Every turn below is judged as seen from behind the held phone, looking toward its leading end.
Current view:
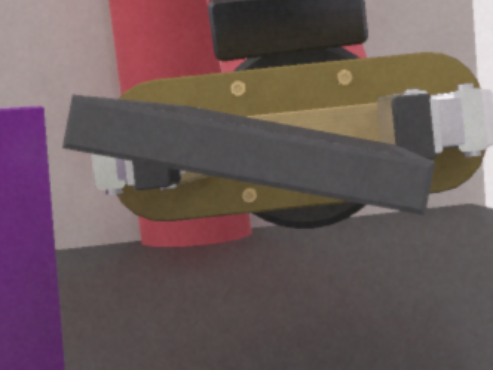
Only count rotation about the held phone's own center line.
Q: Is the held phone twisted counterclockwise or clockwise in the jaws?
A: counterclockwise
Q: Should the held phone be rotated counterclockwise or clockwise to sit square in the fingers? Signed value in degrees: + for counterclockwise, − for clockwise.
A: -17
